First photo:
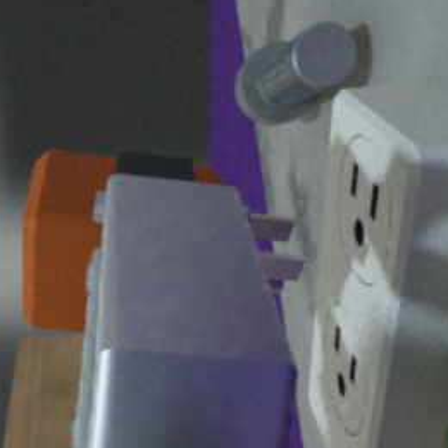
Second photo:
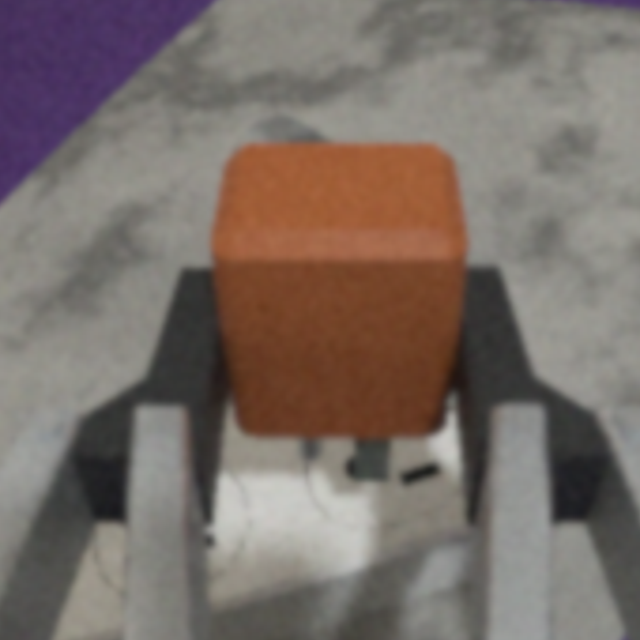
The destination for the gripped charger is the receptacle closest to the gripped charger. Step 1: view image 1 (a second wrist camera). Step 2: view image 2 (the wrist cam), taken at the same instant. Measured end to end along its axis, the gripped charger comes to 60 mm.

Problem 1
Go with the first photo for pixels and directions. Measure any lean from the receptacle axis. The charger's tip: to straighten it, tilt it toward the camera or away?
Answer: Toward, by 5°.

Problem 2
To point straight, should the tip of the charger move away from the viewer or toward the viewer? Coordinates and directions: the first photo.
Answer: toward

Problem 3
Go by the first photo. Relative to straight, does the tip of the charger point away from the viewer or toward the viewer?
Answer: away

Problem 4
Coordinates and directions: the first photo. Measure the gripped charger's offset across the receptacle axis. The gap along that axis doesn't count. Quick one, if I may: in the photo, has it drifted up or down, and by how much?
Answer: Down, 11.4 mm

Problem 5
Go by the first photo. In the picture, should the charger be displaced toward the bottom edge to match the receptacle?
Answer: No

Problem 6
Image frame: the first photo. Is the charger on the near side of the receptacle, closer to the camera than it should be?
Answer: Yes

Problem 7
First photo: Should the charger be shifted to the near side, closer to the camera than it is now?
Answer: No

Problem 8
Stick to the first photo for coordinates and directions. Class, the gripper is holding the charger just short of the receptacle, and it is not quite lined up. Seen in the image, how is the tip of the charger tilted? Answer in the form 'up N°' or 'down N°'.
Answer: down 10°

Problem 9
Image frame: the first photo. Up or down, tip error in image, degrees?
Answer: Down 10°

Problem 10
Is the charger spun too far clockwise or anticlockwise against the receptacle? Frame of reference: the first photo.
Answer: clockwise
